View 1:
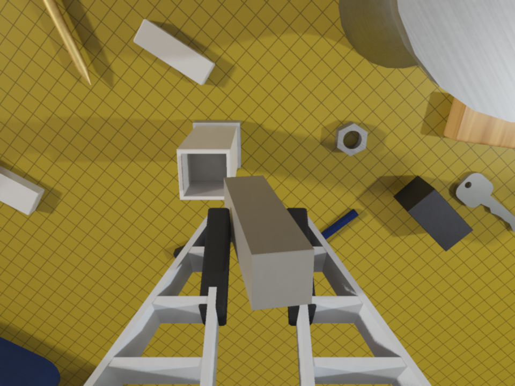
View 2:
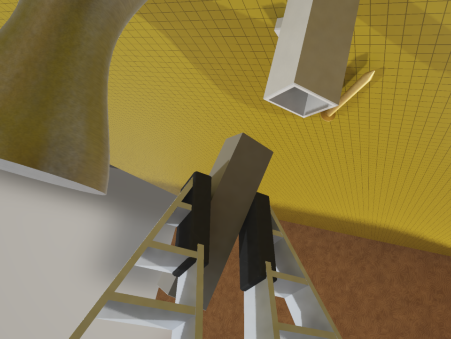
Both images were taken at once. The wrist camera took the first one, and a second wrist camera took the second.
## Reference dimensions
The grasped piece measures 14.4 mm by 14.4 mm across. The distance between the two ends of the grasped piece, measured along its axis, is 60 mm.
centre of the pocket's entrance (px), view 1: (204, 175)
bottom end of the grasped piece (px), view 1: (243, 195)
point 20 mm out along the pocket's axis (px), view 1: (198, 190)
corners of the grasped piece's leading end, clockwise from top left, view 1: (223, 177), (263, 175), (262, 211), (224, 214)
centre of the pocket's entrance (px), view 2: (299, 102)
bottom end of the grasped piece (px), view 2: (249, 144)
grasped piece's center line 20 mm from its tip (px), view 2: (228, 191)
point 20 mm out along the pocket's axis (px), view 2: (289, 147)
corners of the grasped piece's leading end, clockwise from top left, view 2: (226, 138), (242, 132), (273, 151), (254, 156)
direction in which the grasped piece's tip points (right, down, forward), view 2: [0.41, -0.88, 0.26]
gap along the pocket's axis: 25.2 mm
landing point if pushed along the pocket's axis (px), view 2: (264, 85)
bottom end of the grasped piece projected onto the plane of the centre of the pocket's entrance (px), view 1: (245, 175)
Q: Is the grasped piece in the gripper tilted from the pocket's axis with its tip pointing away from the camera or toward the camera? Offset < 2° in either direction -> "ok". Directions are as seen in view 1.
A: away
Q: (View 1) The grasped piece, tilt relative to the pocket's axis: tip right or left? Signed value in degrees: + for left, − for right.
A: 9.9
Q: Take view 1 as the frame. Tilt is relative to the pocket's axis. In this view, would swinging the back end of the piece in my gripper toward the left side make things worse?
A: No
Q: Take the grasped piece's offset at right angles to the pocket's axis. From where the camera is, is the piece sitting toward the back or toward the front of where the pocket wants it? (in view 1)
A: front
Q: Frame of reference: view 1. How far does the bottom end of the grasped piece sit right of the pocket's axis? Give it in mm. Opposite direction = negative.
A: 16.8
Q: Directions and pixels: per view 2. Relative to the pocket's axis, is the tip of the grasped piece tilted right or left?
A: right
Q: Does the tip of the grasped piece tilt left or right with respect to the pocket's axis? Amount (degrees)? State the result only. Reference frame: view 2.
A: right, 9.3°
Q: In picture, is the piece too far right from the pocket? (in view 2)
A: No
